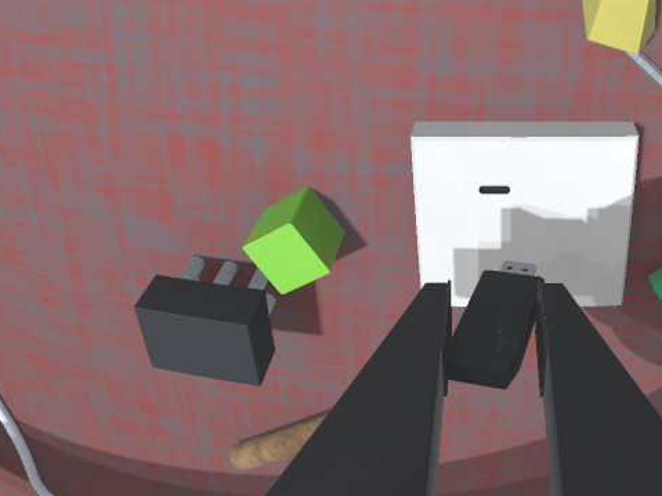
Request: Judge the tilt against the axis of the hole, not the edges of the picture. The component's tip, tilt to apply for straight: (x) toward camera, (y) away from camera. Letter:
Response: x
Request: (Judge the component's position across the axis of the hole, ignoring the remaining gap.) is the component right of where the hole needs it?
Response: yes
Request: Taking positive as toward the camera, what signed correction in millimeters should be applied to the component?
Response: +5 mm
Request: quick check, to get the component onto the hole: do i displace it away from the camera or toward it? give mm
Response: toward the camera, 5 mm
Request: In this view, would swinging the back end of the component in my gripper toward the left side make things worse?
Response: Yes
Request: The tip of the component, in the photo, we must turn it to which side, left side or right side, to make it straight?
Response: left
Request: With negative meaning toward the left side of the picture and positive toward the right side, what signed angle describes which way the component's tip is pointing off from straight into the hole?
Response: +12°
